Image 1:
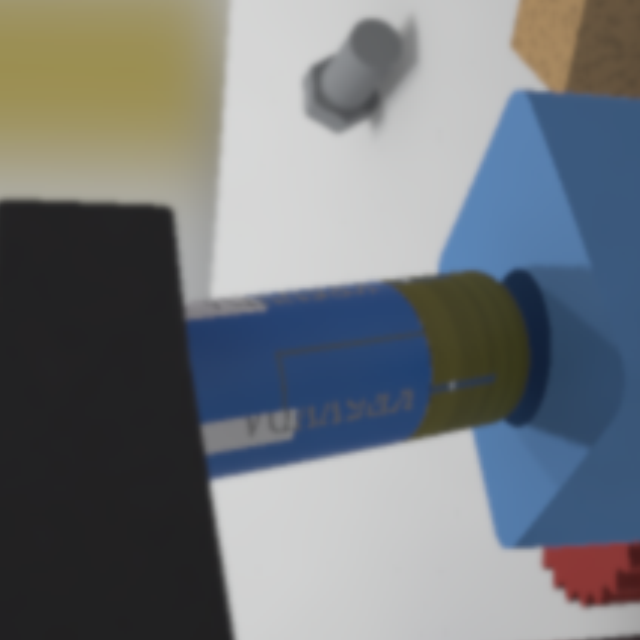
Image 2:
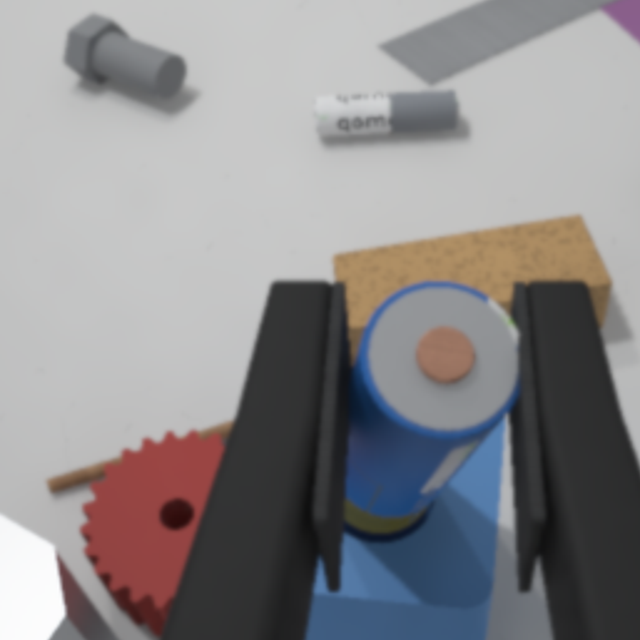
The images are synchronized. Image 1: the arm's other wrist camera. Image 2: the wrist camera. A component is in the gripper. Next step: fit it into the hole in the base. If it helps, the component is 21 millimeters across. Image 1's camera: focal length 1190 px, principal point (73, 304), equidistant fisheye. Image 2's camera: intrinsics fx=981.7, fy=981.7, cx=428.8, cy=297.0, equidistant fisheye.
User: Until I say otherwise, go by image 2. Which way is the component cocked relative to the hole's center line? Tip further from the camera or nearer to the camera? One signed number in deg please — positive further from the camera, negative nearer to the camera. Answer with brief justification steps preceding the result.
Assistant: Tip at (379, 479)
50 mm back along its center line: (419, 403)
If it were straight, that would be at (365, 309)
The difference has a component of 85.2 px nearer to the camera
At about 5.4 px/mm, that's 85.2 / 5.4 = 15.8 mm
Its tail end leans asin(15.8 / 50) = 18° that way, so its tip points further from the camera
Final answer: 18
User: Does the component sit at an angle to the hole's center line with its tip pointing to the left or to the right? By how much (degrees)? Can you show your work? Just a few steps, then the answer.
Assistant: Tip at (379, 479)
50 mm back along its center line: (419, 403)
If it were straight, that would be at (365, 309)
The difference has a component of 45.4 px to the right
At about 6.82 px/mm, that's 45.4 / 6.82 = 6.7 mm
Its tail end leans asin(6.7 / 50) = 8° that way, so its tip points to the left
Final answer: Left, 8°
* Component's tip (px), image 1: (477, 347)
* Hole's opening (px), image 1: (516, 348)
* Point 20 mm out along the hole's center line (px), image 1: (380, 347)
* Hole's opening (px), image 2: (379, 494)
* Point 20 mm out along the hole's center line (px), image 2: (375, 439)
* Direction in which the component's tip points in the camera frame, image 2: [-0.16, 0.39, 0.91]
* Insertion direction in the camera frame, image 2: [0.00, 0.66, 0.75]
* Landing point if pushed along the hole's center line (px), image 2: (380, 494)
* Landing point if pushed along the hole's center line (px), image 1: (516, 347)
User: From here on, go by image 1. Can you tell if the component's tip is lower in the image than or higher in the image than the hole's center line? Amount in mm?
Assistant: 0.0 mm
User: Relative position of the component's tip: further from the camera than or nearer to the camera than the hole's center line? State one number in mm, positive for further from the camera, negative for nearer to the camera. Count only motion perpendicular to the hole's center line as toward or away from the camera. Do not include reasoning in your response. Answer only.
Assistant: 0.0
